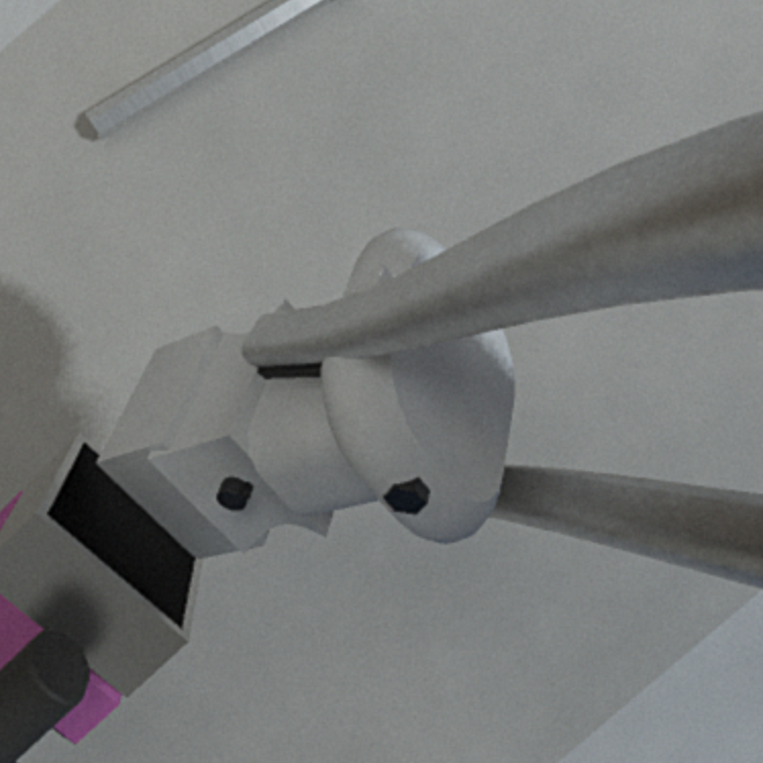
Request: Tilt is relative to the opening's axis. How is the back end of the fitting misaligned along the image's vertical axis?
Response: Tilted down
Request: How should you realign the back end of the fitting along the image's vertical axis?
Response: Tilt it up
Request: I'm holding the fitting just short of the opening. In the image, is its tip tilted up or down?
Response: Up
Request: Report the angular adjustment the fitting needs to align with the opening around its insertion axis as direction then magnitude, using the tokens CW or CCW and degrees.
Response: CW 11
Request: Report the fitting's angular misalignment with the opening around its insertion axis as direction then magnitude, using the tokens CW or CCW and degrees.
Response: CCW 11
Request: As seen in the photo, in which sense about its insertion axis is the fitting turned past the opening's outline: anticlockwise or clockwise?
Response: anticlockwise
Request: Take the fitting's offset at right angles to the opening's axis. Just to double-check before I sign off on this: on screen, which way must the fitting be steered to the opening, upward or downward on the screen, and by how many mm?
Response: Downward, 4 mm
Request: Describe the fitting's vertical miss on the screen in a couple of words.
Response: Too far up
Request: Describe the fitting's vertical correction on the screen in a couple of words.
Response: Move it down
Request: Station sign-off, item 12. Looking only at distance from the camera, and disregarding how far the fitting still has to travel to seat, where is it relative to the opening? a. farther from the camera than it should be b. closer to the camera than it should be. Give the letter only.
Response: a
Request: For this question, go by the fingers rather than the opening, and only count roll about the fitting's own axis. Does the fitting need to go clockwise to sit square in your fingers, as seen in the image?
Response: No
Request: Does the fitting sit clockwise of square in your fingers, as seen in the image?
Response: Yes
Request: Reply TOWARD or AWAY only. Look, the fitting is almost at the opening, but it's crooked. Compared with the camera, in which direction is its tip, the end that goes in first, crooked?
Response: AWAY
